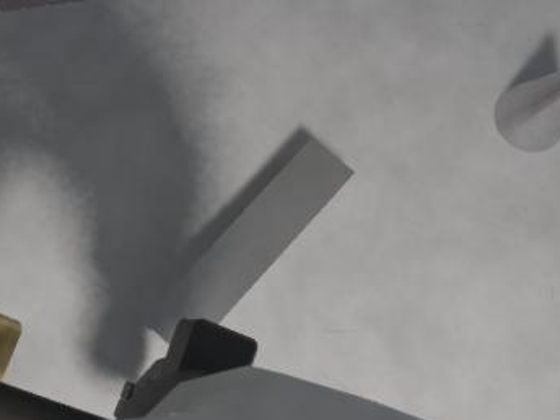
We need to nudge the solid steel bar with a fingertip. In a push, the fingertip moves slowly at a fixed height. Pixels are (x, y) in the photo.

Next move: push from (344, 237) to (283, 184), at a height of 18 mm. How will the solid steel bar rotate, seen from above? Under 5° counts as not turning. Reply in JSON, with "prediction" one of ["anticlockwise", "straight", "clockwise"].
{"prediction": "anticlockwise"}
